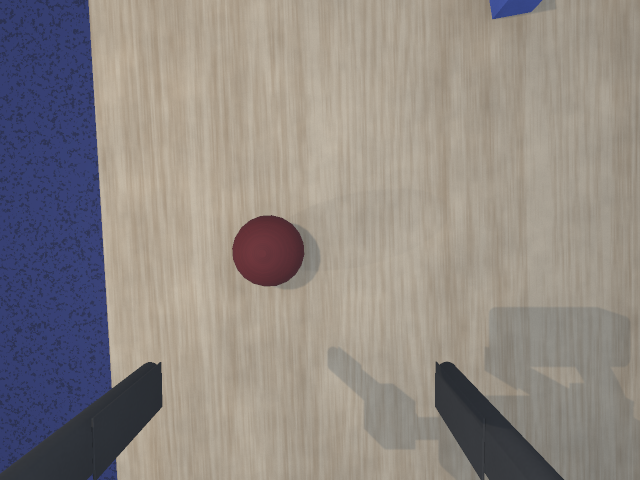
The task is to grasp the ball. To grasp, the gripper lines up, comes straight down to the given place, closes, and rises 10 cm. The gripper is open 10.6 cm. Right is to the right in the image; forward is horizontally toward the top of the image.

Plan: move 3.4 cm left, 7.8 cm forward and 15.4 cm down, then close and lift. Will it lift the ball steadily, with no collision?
No.
